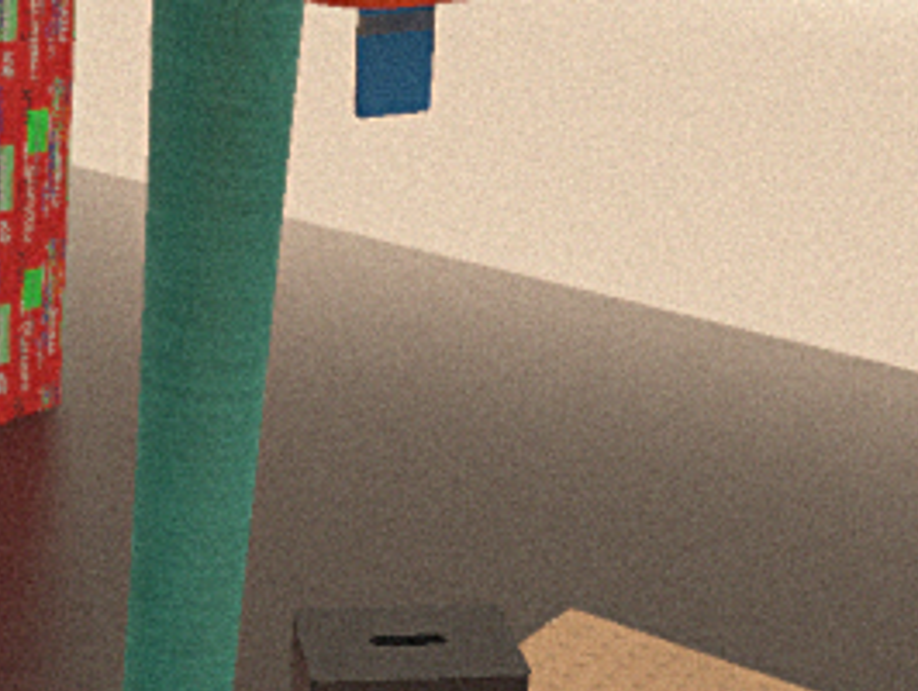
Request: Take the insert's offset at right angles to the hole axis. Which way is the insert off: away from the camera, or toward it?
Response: away
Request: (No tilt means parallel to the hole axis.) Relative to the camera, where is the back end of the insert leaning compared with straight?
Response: Toward the camera
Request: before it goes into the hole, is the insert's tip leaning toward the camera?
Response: no
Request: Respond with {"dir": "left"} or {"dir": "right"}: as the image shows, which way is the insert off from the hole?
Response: {"dir": "left"}
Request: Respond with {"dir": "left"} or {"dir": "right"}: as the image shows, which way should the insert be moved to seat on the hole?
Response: {"dir": "right"}
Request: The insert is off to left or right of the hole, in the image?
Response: Left
